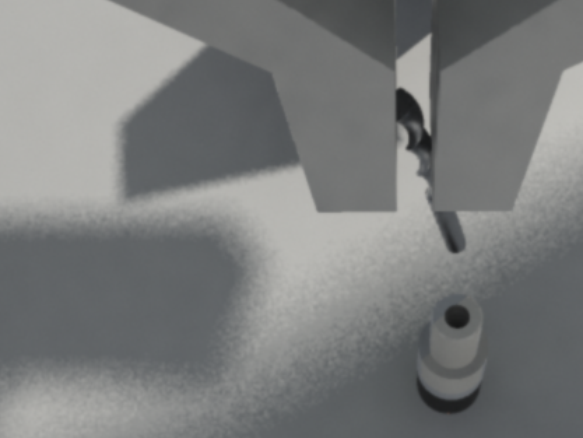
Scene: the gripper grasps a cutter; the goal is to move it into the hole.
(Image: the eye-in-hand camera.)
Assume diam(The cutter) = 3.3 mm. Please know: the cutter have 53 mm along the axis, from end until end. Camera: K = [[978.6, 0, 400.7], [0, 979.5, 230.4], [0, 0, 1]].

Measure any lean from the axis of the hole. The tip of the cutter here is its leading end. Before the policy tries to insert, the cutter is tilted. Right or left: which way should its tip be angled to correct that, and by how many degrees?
Left, 8 degrees

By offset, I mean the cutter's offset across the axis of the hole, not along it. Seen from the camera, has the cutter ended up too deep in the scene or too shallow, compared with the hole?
Too deep

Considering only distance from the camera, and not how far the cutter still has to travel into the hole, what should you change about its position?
Move it closer to the camera

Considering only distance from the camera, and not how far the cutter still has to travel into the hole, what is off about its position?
It is too far from the camera

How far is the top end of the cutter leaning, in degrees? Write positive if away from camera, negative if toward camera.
-10°

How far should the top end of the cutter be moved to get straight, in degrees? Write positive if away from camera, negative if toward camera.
+10°

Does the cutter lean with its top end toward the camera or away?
toward

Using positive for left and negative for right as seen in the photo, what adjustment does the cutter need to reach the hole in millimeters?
-1.6 mm

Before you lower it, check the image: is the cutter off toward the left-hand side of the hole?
Yes

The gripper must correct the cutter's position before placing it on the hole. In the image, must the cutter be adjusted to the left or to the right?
To the right
